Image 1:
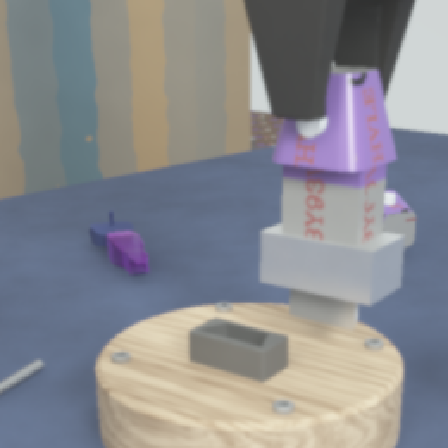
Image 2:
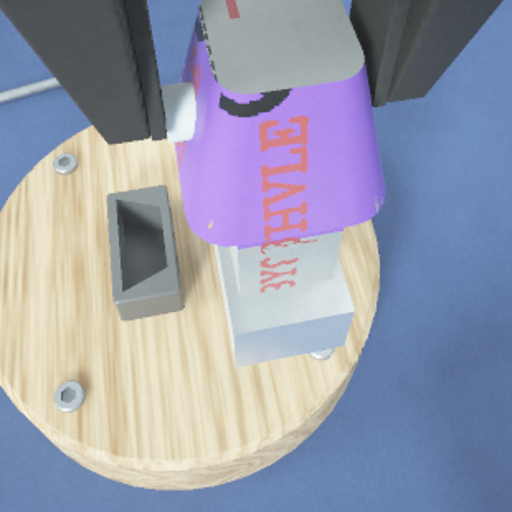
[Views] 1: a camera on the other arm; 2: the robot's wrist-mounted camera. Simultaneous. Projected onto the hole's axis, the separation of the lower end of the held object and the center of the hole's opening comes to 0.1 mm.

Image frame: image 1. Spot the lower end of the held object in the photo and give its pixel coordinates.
(329,318)
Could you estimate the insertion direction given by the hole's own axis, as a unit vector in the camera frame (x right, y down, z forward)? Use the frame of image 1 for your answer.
[0.00, 0.93, 0.38]
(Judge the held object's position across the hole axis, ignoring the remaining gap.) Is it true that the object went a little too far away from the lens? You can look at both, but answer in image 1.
Yes
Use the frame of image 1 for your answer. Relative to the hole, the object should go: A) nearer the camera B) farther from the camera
A
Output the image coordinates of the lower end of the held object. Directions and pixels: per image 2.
(267,286)
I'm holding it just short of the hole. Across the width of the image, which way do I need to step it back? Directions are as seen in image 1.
To the left.
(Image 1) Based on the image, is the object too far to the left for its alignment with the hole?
No
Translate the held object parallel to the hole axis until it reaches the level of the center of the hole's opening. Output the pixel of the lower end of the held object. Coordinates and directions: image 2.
(267,287)
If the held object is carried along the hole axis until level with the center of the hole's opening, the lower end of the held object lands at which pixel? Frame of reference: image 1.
(329,319)
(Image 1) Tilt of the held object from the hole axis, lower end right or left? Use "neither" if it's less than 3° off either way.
neither
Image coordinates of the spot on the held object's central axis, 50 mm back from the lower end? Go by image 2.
(274,146)
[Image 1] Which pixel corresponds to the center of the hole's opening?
(238,332)
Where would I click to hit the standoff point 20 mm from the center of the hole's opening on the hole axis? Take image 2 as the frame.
(127,191)
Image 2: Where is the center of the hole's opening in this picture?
(141,239)
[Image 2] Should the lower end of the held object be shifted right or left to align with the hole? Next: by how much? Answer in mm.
Left, 25.7 mm
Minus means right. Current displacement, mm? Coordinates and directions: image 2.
-25.7 mm
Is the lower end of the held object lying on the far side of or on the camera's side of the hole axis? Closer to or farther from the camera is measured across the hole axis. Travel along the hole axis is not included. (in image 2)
Camera's side
